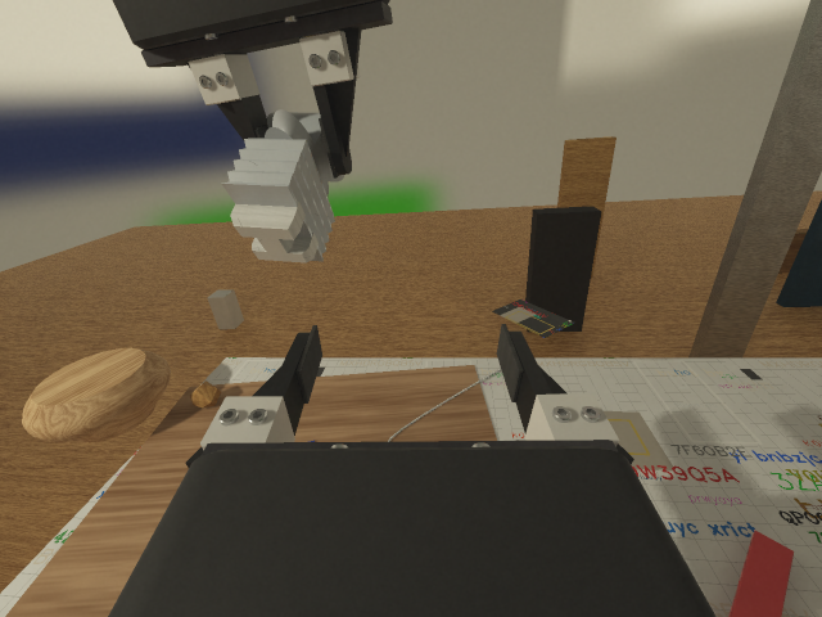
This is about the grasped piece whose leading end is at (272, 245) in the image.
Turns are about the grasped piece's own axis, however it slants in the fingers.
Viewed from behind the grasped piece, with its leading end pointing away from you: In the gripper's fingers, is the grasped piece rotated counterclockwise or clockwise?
Counterclockwise
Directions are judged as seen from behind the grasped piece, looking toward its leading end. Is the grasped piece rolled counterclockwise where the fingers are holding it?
Yes
